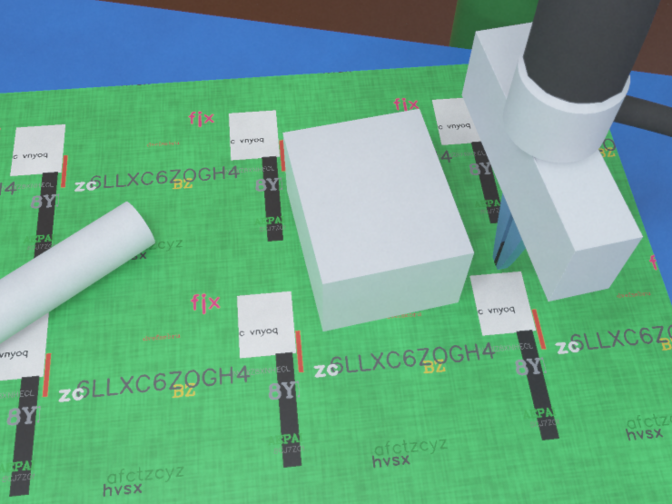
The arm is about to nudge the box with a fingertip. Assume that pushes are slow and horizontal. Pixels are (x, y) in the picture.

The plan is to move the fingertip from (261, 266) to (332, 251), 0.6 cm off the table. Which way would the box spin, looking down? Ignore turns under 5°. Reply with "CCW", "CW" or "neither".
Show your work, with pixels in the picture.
In the picture, it goes mostly right.
The center of mass is at (371, 218). Projected to the push's height, it's at (369, 239).
The push's line passes through the center of mass.
Pushing right, through the center of mass, slides it with almost no turn.
Answer: neither
